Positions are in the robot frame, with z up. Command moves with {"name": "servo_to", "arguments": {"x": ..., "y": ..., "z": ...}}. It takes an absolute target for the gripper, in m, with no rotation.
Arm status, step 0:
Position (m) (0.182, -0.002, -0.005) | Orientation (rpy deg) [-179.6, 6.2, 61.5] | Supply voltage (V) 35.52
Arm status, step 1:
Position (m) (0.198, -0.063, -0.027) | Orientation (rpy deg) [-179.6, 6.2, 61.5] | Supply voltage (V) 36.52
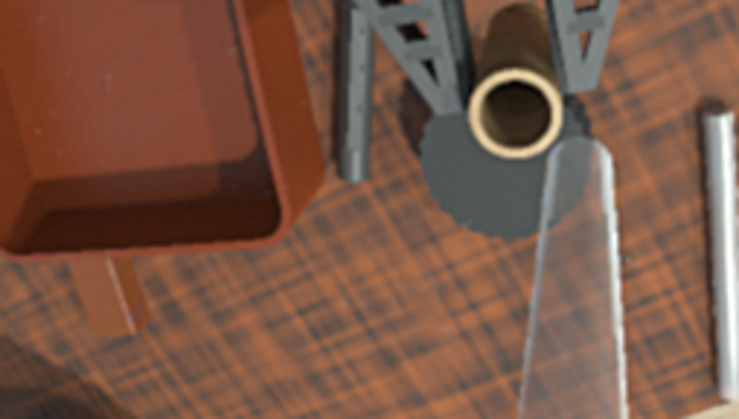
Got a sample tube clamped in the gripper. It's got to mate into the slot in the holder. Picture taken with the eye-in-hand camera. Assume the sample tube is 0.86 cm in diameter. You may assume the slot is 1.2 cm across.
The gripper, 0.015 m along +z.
{"name": "servo_to", "arguments": {"x": 0.198, "y": -0.063, "z": -0.012}}
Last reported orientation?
[-179.6, 6.2, 61.5]
